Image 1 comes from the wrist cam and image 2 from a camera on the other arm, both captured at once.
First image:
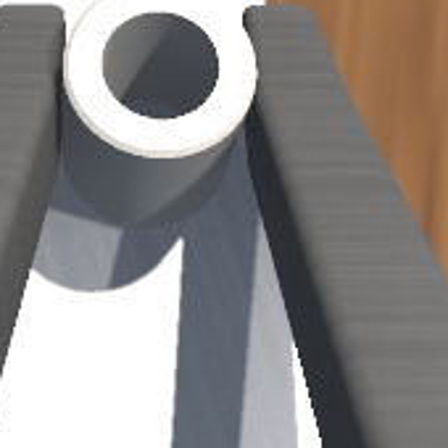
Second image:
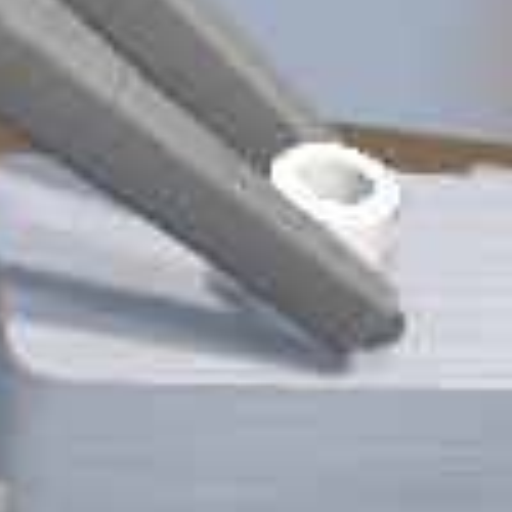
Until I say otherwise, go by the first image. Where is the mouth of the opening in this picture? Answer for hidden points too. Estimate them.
[134, 104]
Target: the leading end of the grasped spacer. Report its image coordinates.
[145, 146]
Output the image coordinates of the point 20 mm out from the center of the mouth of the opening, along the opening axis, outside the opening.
[131, 24]
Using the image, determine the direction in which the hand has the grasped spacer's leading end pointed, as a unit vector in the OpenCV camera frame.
[-0.08, 0.42, 0.90]
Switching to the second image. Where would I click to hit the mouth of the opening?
[343, 313]
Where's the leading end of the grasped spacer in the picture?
[307, 300]
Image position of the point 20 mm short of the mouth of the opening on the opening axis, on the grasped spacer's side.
[371, 197]
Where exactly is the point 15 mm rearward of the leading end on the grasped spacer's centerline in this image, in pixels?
[327, 217]
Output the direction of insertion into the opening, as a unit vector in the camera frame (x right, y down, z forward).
[-0.19, 0.74, 0.64]
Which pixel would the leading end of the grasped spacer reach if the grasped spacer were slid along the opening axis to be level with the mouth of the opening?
[305, 311]
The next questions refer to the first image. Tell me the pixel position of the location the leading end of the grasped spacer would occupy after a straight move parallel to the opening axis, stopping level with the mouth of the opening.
[145, 152]
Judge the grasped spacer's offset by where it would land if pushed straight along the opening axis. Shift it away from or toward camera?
Away
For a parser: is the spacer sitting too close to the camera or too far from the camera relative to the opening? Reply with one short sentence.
It is too close to the camera.
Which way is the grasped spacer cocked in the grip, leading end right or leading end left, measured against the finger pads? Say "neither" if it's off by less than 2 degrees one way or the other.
Left
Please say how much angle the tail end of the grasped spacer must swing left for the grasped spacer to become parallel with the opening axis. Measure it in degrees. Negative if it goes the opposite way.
+4.3
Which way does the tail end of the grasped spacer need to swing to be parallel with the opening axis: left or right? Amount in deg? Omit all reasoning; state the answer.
4.3 degrees left
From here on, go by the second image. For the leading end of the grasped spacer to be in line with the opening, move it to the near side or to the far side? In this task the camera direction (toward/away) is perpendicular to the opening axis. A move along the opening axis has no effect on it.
Far side
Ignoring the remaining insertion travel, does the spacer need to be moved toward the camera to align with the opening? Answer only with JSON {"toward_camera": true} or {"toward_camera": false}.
{"toward_camera": false}
